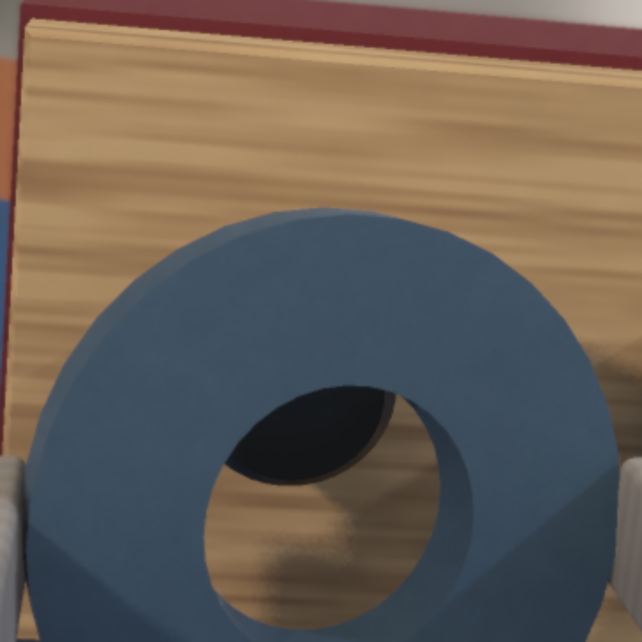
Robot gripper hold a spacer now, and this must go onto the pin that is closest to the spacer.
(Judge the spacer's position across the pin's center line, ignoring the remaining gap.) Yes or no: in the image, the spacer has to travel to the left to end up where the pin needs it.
No
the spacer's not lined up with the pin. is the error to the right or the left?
to the left
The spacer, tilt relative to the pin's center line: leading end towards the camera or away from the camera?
away
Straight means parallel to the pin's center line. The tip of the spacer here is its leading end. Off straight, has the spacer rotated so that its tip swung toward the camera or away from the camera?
Away from the camera
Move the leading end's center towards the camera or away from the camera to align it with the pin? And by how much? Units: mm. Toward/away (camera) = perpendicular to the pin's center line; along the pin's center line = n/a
2.2 mm towards
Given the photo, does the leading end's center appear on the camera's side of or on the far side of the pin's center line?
far side
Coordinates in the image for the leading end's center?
[316, 499]
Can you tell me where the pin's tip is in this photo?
[296, 399]
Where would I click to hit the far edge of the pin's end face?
[317, 476]
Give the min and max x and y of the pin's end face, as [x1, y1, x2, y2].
[206, 315, 384, 480]
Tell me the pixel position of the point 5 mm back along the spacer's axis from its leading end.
[333, 516]
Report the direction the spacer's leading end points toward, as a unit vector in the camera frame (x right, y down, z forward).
[-0.24, -0.05, 0.97]
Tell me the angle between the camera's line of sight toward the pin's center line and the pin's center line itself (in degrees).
27
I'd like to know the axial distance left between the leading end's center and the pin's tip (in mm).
17.4
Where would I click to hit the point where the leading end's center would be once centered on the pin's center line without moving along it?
[317, 478]
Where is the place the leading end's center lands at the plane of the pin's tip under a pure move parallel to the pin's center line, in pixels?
[295, 417]
